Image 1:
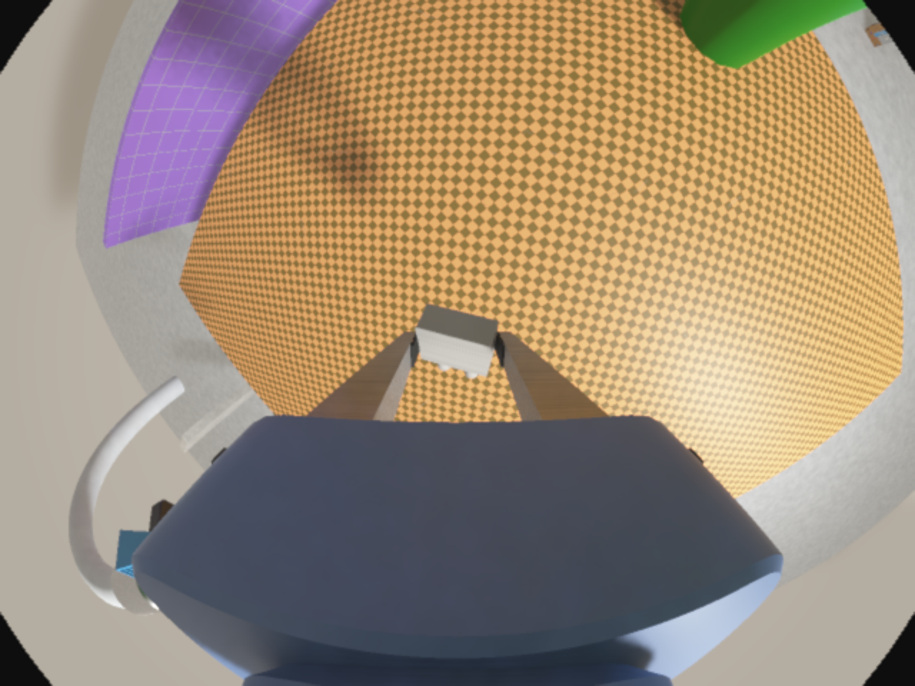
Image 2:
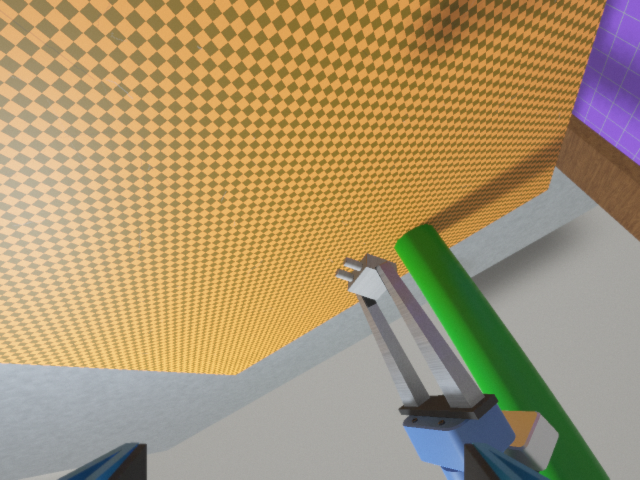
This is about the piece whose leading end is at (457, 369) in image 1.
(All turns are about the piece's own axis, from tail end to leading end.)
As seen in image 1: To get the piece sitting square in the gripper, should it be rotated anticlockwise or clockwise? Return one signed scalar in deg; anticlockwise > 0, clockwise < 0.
17.6
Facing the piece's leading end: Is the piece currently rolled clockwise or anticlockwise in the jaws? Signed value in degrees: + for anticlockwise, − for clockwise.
17.6
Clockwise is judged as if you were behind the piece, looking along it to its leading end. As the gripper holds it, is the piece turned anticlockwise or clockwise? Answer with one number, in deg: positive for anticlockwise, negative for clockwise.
-17.6
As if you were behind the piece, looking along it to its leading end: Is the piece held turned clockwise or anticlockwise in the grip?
Clockwise
